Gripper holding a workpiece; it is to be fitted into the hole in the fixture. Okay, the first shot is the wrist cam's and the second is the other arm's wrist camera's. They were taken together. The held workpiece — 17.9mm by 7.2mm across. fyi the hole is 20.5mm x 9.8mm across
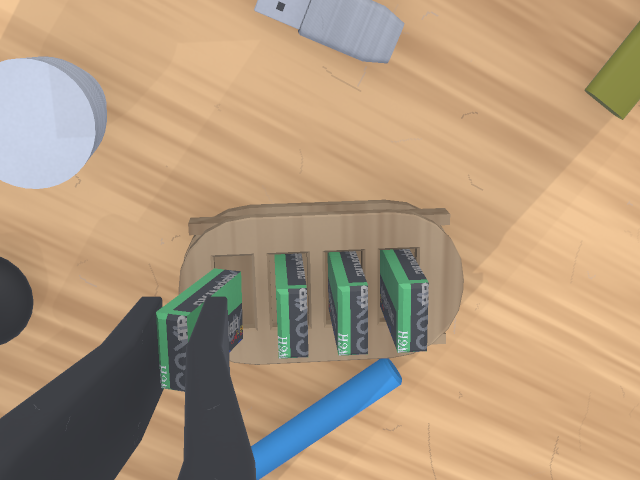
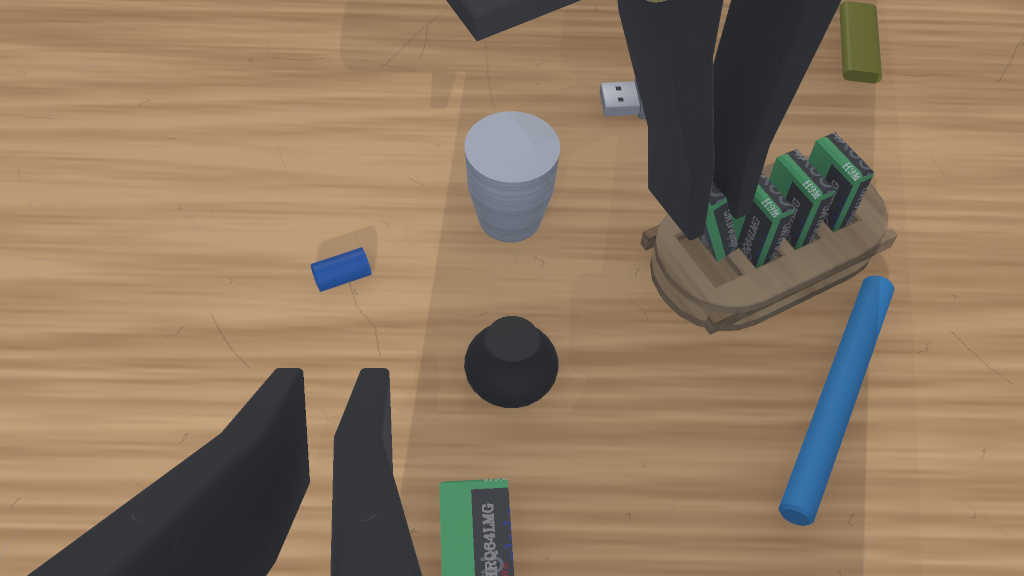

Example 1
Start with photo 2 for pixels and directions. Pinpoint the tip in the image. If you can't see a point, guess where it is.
(710, 234)
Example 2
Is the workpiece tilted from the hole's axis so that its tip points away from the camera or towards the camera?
away
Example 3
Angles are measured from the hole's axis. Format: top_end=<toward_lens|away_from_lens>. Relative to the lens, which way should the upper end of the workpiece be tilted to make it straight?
top_end=away_from_lens
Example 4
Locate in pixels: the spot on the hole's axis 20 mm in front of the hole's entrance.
(723, 211)
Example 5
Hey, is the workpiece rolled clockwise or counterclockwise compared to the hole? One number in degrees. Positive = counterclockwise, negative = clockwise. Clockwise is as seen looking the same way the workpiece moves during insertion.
-1
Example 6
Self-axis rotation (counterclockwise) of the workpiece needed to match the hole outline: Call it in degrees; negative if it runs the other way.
1
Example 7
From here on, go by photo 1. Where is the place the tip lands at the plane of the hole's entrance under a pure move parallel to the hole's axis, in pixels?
(231, 289)
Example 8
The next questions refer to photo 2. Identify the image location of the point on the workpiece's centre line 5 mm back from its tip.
(708, 226)
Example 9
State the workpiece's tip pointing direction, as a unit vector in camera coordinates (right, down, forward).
[0.30, 0.40, 0.87]
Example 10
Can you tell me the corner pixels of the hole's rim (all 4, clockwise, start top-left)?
(676, 235), (703, 223), (743, 272), (716, 285)
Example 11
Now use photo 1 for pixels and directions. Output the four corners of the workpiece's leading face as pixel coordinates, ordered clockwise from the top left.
(219, 271), (239, 273), (240, 332), (221, 330)
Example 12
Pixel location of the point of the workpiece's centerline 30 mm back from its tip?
(174, 352)
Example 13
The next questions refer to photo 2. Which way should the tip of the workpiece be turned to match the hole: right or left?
Left
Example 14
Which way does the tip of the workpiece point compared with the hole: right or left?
Right
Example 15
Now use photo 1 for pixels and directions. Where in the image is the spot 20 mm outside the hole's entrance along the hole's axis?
(231, 325)
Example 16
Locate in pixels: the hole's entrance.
(234, 294)
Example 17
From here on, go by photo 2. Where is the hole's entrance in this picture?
(709, 254)
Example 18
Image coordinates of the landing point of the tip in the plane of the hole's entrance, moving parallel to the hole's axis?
(705, 252)
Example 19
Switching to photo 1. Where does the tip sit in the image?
(230, 302)
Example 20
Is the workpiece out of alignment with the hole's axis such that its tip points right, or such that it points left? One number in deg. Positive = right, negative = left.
21
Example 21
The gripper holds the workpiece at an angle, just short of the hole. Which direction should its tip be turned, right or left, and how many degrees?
Left, 21 degrees
